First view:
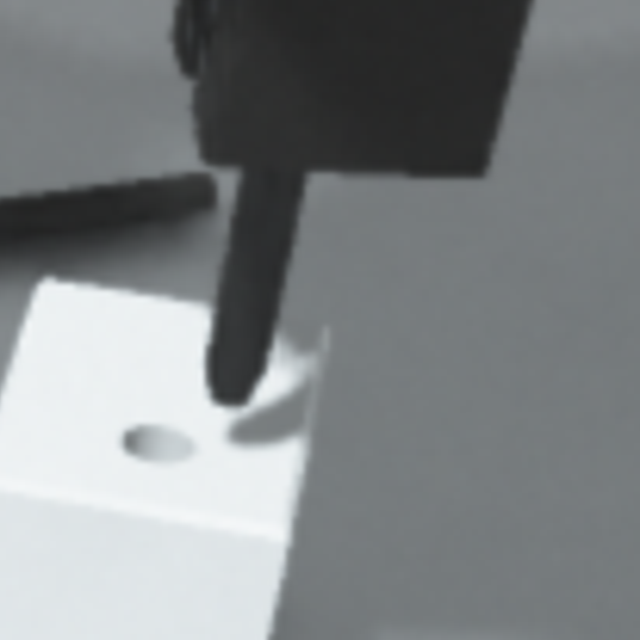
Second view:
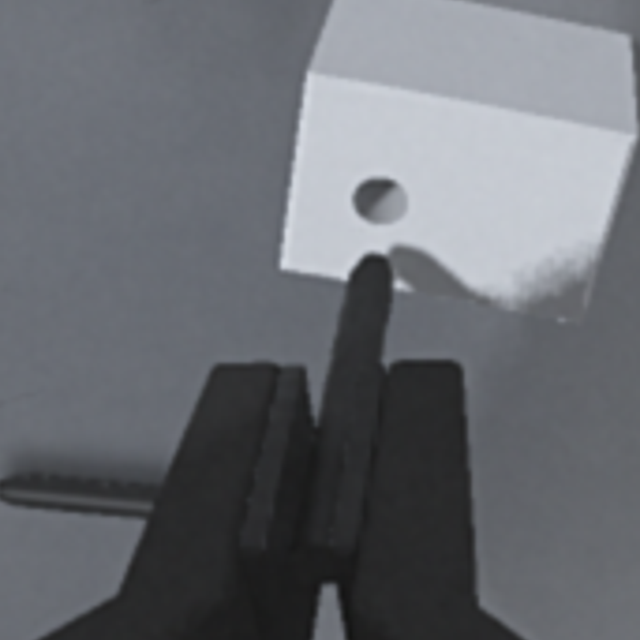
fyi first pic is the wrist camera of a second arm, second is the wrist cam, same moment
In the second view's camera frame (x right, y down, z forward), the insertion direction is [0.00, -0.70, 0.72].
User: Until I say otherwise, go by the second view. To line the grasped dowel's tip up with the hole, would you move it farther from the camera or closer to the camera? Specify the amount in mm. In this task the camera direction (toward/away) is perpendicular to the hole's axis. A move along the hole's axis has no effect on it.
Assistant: 3.9 mm closer
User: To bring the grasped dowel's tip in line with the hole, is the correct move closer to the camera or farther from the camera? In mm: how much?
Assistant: 3.9 mm closer
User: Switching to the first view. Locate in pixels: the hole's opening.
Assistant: [157, 444]
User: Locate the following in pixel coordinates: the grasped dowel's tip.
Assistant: [228, 398]
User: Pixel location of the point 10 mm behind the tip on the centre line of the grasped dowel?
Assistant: [255, 264]
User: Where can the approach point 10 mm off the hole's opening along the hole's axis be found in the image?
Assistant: [182, 313]
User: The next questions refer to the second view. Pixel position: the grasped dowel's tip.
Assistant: [374, 264]
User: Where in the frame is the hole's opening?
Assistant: [380, 201]
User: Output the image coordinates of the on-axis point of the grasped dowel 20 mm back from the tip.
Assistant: [345, 414]
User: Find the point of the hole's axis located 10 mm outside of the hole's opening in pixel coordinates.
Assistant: [366, 265]
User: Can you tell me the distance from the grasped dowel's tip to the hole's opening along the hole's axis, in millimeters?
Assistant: 4.1
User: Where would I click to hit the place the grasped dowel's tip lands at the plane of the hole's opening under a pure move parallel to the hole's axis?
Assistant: [379, 238]
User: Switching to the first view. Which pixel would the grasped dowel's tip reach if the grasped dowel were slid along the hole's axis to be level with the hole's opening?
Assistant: [218, 450]
